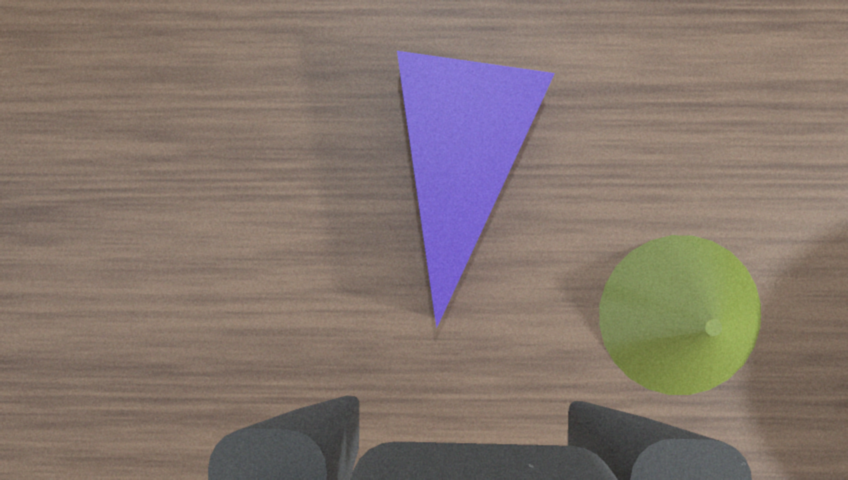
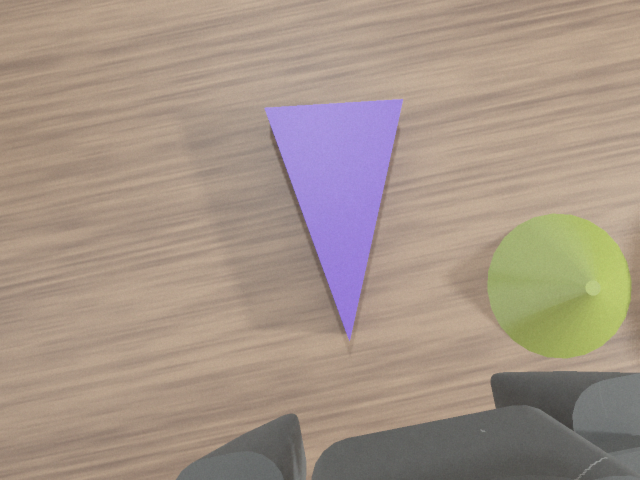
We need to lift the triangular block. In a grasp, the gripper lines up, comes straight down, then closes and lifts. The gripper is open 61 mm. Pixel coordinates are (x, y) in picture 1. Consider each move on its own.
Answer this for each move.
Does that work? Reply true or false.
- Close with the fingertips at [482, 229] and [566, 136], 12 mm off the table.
false
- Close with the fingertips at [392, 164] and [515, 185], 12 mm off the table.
true
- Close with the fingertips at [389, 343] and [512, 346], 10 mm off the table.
false
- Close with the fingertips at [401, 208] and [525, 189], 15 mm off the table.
true
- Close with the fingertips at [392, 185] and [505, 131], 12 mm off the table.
false
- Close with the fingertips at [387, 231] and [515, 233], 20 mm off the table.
true
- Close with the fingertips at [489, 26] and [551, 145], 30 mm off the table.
false
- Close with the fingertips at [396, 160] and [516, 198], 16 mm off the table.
true
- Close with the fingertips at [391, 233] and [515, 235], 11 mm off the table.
true
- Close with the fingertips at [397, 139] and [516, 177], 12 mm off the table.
true
